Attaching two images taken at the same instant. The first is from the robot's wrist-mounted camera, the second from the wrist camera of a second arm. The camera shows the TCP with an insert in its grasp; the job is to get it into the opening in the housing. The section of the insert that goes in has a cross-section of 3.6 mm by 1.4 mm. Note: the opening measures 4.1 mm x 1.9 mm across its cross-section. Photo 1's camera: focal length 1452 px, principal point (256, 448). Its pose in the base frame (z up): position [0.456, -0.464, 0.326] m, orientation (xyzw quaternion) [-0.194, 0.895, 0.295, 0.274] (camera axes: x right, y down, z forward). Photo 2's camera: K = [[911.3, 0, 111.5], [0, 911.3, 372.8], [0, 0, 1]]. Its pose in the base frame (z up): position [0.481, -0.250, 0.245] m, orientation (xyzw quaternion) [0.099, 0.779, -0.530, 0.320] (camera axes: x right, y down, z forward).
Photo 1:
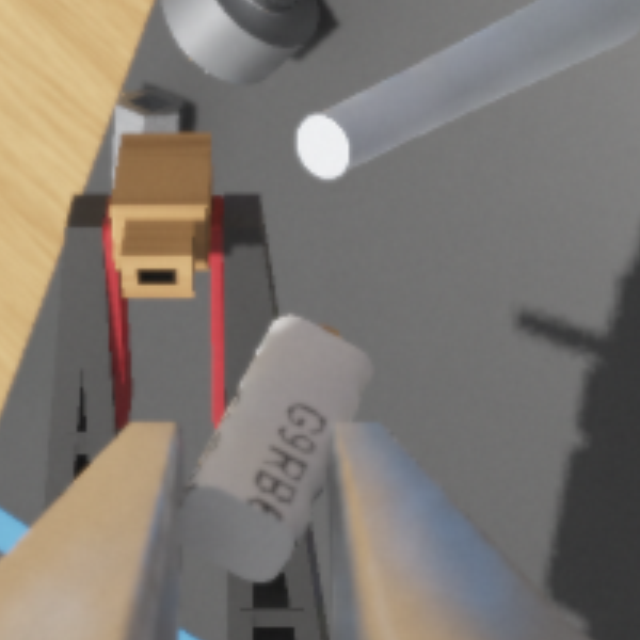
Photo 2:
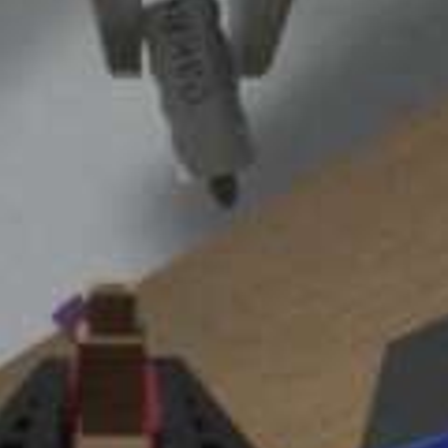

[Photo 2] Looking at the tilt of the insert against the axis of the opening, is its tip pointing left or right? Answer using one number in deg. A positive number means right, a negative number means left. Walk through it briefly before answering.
Tip at (229, 207)
20 mm back along its center line: (194, 74)
If it were straight, that would be at (237, 67)
The difference has a component of 42.9 px left
At about 7.16 px/mm, that's 42.9 / 7.16 = 6.0 mm
Its back end leans asin(6.0 / 20) = 17° that way, so its tip points right
=> 17
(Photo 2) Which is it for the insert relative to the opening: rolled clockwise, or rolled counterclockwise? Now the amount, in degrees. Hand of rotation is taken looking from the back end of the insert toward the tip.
Clockwise, 23°
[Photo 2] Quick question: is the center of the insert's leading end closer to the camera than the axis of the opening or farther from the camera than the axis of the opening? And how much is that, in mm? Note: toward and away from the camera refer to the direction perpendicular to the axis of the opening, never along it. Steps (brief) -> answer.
Photo 2: tip at (229, 207), opening at (111, 287)
Photo 1: tip at (330, 329), opening at (156, 276)
Let g be the gap along the axis, d the offset away from photo 2's camera, and s the offset to the right in photo 2
s ≈ 17.4 mm
In photo 2 it looks 11.9 mm out along the axis: 0.94 g + 0.34 d - 0.02 s = 11.9
In photo 1 it looks 3.3 mm out along the axis: 0.55 g - 0.83 d - 0.05 s = 3.3
Solving: g = 12.0 mm, d = 2.9 mm
=> Farther, 2.9 mm
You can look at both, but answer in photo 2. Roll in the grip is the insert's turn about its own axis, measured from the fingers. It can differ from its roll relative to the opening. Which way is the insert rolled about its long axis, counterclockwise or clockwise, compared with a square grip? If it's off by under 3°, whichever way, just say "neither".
Clockwise
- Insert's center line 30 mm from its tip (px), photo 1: (234, 531)
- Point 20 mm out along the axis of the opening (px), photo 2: (111, 156)
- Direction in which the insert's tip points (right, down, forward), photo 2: [0.30, 0.87, 0.40]
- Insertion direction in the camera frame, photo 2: [0.00, 0.91, 0.42]
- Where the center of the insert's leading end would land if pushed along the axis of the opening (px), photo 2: (225, 283)
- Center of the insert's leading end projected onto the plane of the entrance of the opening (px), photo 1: (325, 261)
